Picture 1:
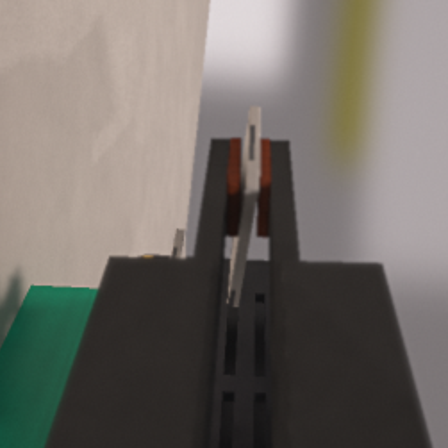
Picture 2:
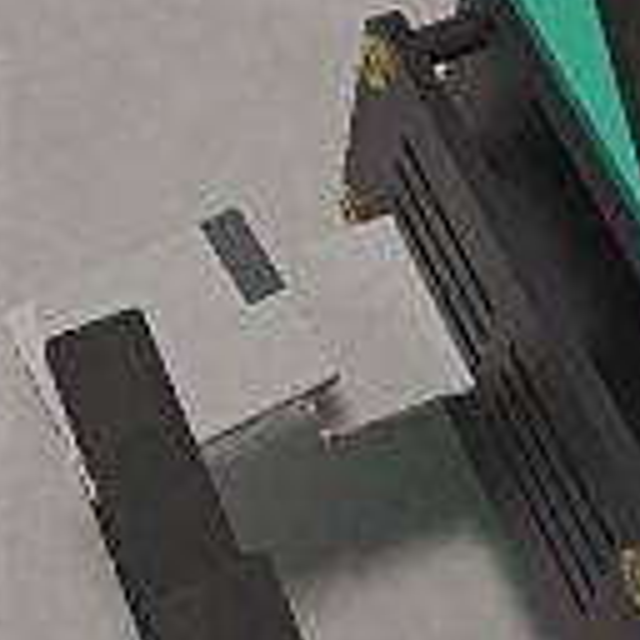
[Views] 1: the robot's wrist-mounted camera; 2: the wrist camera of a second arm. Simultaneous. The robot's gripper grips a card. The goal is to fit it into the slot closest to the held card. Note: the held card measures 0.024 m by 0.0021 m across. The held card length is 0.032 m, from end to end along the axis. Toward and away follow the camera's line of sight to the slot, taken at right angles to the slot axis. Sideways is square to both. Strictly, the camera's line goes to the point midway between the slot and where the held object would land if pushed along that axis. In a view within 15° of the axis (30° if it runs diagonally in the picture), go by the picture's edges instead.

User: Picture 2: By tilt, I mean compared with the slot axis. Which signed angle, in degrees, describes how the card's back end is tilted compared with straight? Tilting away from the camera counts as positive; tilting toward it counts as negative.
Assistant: -6°

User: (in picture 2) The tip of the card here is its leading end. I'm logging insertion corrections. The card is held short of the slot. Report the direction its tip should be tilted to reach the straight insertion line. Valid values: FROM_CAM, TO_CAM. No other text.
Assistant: TO_CAM

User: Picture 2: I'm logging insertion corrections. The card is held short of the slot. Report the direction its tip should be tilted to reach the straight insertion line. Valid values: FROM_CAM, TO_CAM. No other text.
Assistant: TO_CAM

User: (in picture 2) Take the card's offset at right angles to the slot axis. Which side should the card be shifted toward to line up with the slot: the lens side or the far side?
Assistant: the lens side

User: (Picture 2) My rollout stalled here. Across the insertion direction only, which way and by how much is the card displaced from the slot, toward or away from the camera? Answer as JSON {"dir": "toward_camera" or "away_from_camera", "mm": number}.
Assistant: {"dir": "away_from_camera", "mm": 1}

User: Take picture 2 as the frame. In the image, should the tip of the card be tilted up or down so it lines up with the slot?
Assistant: down

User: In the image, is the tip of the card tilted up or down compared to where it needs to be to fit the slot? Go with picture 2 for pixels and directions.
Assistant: up

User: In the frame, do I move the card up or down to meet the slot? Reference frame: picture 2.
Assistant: down

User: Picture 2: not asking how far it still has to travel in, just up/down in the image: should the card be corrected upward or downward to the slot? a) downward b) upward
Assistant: a
